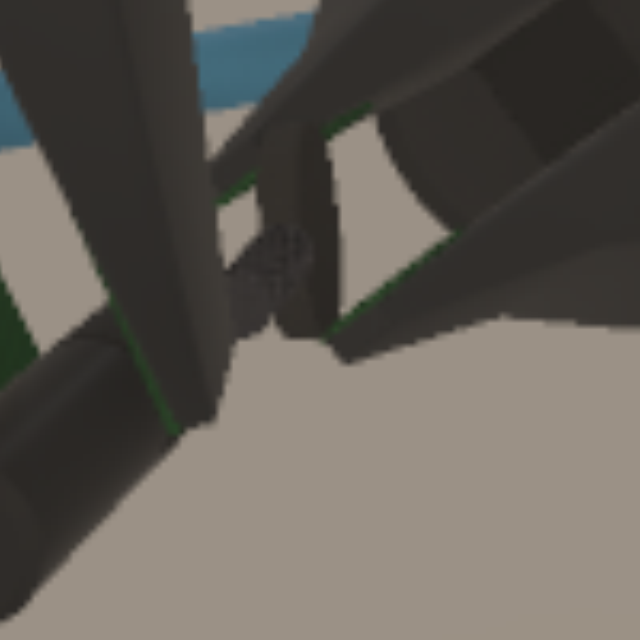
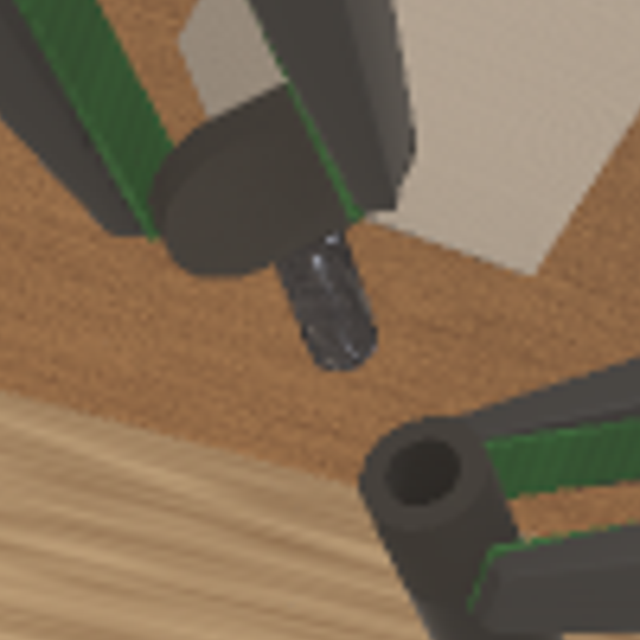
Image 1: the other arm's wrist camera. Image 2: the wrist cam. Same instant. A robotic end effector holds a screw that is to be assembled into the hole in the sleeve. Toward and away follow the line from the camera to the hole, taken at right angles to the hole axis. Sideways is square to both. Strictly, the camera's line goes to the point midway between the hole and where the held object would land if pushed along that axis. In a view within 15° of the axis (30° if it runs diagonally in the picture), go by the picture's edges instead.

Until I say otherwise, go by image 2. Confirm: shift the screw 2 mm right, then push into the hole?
Not yet. Tilt the screw's back end 2.3 degrees left and 2.5 degrees away from the camera, pivoting on its tip. Then make that move, and push it straight in.

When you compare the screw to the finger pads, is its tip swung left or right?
left
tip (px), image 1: (238, 307)
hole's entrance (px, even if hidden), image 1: (151, 362)
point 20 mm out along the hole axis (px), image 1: (232, 288)
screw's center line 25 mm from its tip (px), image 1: (309, 221)
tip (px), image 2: (344, 344)
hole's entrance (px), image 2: (423, 472)
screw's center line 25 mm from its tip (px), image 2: (272, 145)
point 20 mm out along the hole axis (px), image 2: (363, 335)
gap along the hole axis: 20 mm
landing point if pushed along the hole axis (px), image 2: (405, 478)
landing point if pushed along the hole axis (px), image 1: (158, 382)
